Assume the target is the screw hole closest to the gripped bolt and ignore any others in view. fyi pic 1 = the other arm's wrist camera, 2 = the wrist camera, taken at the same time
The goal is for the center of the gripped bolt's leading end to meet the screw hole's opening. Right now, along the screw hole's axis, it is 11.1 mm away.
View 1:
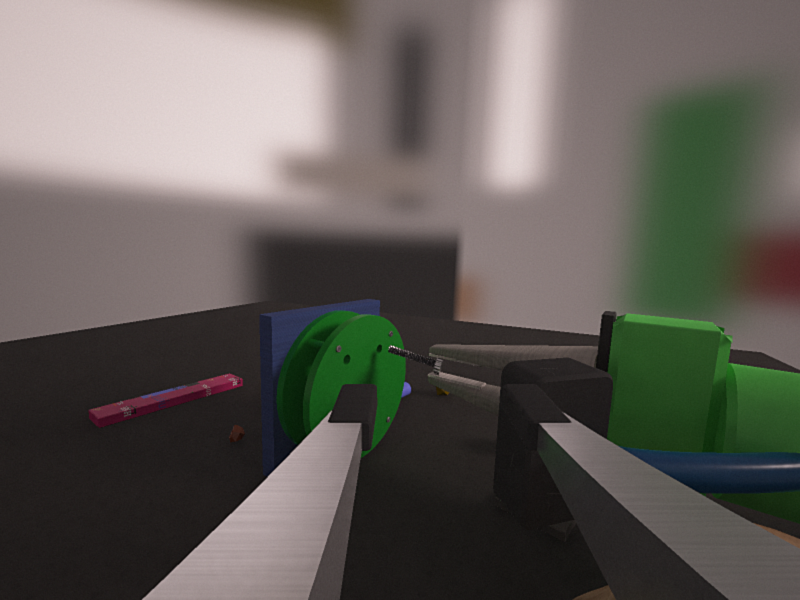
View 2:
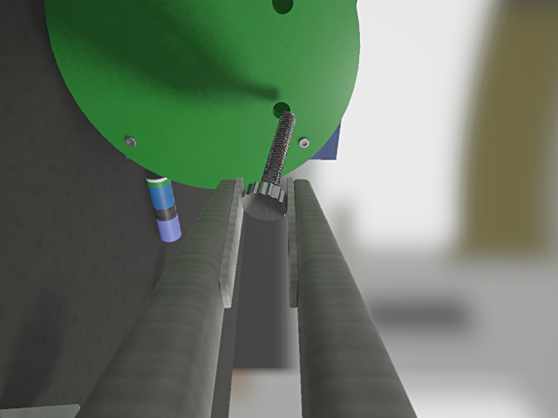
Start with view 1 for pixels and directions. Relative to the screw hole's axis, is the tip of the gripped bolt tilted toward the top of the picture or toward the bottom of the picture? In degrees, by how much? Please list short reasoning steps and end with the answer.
Tip at (389, 348)
30 mm back along its center line: (427, 361)
If it were straight, that would be at (423, 356)
The difference has a component of 4.1 px toward the bottom of the picture
At about 1.4 px/mm, that's 4.1 / 1.4 = 2.9 mm
Its rear end leans asin(2.9 / 30) = 6° that way, so its tip points toward the top of the picture
Answer: 6° up
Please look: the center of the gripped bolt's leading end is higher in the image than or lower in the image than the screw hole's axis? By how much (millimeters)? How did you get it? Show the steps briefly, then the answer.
Tip at (389, 348), screw hole at (379, 348)
Gap along the axis ≈ 11.1 mm
Pushed straight in, it lands at (377, 346)
Its miss has a component of 2.1 px toward the top of the picture
Scale that way ≈ 1.3 px/mm
Offset = 2.1 / 1.3 = 1.6 mm
Answer: 1.6 mm higher
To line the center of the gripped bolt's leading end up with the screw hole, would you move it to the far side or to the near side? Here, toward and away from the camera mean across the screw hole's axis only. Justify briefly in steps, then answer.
View 1: tip at (389, 348), screw hole at (379, 348)
View 2: tip at (288, 117), screw hole at (281, 110)
Let g be the gap along the axis, d the offset away from view 1's camera, and s the offset downward in view 1
s ≈ -1.6 mm
In view 1 it looks 7.4 mm out along the axis: 0.81 g + 0.58 d = 7.4
In view 2 it looks 2.4 mm out along the axis: 0.39 g + 0.87 d - 0.32 s = 2.4
Solving: g = 11.2 mm, d = -2.8 mm
Answer: Far side
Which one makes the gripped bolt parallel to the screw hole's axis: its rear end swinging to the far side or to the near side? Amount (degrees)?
19° to the near side
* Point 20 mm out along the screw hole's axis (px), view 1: (400, 353)
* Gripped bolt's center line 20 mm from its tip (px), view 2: (277, 156)
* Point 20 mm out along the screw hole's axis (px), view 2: (281, 133)
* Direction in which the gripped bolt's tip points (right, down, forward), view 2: [0.20, -0.81, 0.55]
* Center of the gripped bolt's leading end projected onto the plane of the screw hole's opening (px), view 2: (287, 105)
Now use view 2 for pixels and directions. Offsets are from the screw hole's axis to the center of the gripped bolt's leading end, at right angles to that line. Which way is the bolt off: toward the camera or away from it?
Toward the camera, 2.0 mm.
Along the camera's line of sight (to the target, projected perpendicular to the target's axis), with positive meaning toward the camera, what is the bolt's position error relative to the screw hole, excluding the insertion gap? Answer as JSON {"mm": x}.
{"mm": 2.0}
